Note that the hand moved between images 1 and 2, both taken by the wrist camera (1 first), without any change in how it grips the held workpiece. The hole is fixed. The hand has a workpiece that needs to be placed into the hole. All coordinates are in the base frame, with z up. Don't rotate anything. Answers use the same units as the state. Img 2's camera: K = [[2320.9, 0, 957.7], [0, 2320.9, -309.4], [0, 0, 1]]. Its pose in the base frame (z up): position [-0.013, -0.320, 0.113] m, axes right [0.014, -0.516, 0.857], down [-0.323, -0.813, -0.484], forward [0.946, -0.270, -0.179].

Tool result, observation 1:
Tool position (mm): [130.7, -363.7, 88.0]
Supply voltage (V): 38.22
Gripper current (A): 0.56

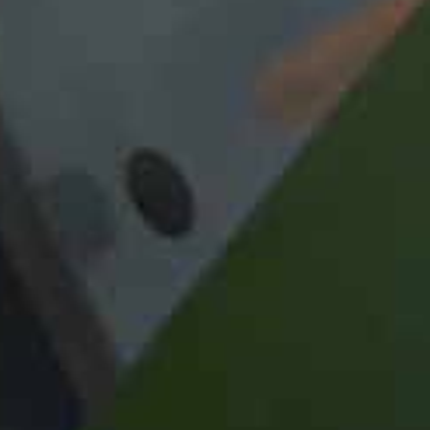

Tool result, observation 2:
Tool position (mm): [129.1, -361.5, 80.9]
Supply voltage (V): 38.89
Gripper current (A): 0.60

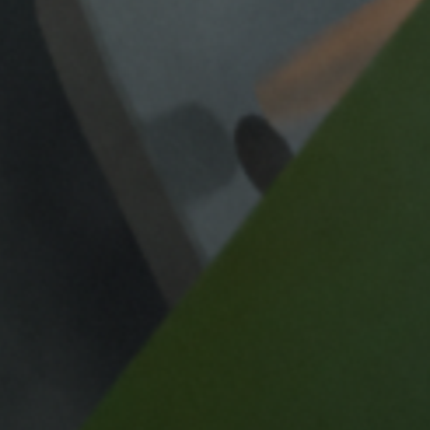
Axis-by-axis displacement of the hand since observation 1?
[-1.6, 2.2, -7.1]
